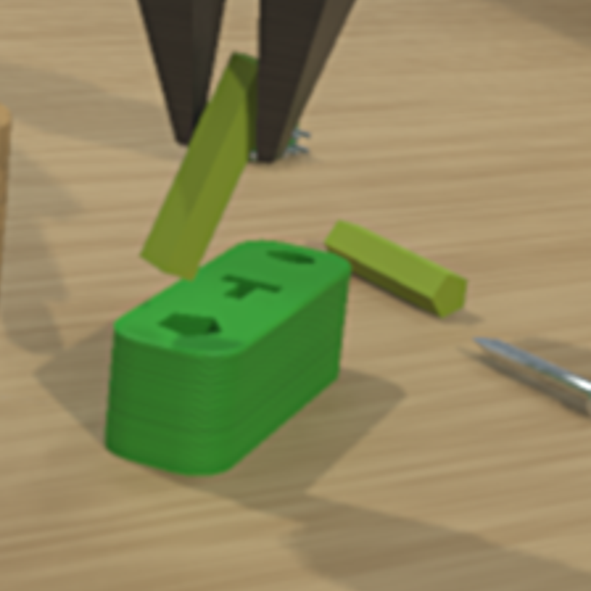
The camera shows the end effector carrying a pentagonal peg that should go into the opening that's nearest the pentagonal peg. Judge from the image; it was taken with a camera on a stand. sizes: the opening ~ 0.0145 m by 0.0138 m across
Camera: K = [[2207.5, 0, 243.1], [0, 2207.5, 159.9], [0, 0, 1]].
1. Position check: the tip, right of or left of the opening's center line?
Left
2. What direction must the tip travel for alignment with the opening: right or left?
Right
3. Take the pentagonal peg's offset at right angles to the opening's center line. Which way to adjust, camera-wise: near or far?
Far.
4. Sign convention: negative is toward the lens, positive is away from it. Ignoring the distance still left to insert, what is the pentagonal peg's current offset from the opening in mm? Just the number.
-5.3
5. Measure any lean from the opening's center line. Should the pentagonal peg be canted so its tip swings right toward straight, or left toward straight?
Right
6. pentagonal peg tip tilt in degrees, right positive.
-19
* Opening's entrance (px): (190, 324)
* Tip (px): (166, 266)
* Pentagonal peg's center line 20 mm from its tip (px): (205, 181)
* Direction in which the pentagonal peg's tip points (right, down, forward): [-0.41, 0.89, 0.17]
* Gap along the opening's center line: 0.0143 m
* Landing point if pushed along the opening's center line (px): (160, 330)
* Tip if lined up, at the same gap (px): (196, 261)
